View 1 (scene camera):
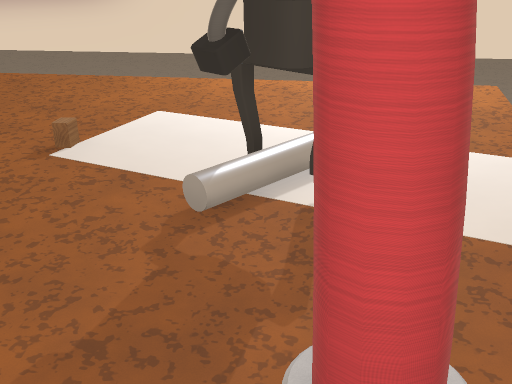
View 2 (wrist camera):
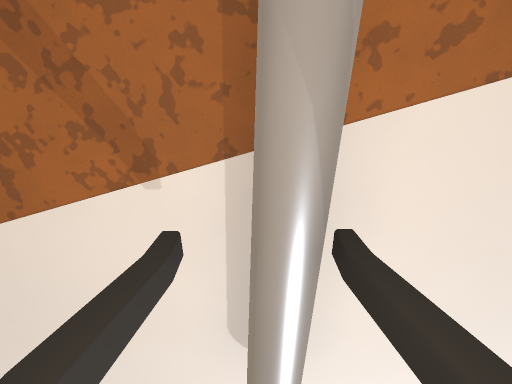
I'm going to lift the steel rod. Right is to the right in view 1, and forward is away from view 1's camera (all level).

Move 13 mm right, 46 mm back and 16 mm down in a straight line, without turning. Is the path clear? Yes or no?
No
